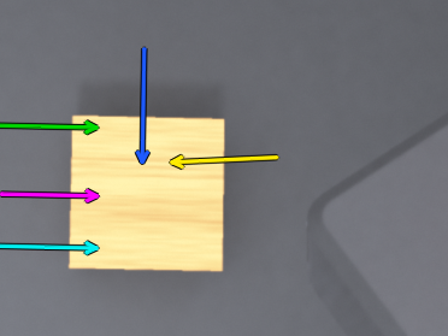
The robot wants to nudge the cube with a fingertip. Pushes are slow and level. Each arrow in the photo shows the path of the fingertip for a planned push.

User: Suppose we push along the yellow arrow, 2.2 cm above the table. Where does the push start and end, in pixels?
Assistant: From (276, 157) to (172, 162)

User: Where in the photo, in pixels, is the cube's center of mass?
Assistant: (143, 196)

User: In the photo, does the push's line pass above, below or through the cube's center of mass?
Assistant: Above it

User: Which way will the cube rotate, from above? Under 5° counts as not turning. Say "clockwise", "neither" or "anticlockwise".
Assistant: anticlockwise
